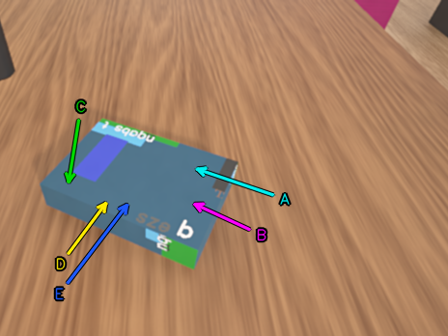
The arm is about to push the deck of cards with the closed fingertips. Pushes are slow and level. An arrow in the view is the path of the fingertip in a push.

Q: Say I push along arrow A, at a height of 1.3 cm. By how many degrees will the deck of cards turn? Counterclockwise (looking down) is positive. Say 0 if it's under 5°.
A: 16

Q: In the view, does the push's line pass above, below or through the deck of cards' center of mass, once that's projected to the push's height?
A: Above it

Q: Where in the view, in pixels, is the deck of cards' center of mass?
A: [141, 183]

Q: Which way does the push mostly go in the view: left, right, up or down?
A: left

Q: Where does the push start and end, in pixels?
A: From [272, 194] to [197, 169]
